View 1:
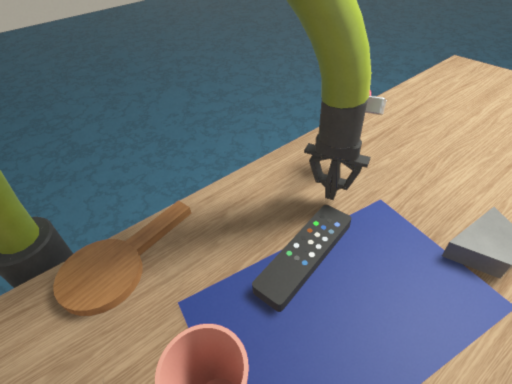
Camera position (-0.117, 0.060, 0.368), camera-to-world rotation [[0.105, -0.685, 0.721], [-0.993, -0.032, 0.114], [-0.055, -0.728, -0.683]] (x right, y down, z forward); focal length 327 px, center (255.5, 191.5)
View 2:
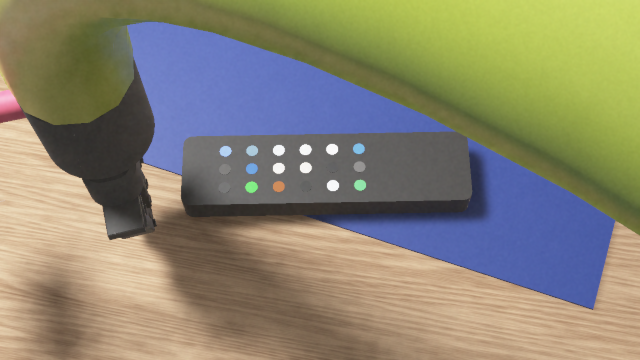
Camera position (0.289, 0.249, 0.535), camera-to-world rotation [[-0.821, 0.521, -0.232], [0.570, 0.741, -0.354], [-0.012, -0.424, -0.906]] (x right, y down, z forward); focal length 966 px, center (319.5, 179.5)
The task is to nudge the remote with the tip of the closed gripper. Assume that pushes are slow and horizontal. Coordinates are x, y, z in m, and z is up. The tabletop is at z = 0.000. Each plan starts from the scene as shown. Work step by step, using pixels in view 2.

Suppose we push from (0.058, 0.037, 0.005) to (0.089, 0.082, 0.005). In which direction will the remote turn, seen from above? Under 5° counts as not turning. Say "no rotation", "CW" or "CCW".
Center of mass: (325, 174)
Path: (439, 96) to (443, 173)
Looking along the push, its line passes 0.071 m left of the center of mass.
Pushing on the left turns it clockwise.
Answer: CW

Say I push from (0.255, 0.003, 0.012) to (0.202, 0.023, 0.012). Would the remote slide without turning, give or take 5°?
Center of mass: (325, 174)
Path: (140, 217) to (233, 194)
The line of the push goes through the center of mass.
That leaves almost no lever to turn it.
Answer: Yes
